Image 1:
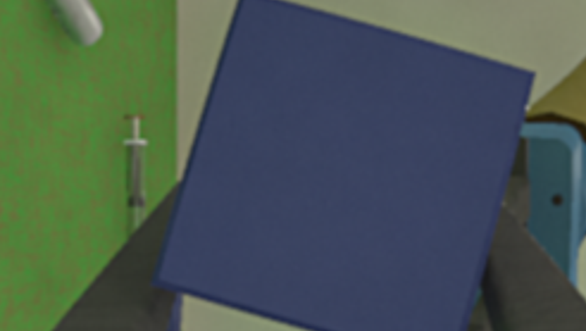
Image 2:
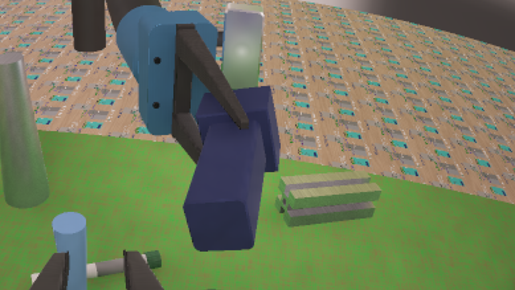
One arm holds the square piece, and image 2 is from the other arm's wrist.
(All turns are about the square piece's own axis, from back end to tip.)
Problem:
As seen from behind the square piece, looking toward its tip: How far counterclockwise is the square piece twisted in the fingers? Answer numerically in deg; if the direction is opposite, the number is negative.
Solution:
-17

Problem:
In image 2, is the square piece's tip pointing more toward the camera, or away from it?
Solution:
toward

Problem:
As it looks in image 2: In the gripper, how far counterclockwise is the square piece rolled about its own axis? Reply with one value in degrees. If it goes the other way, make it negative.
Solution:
17
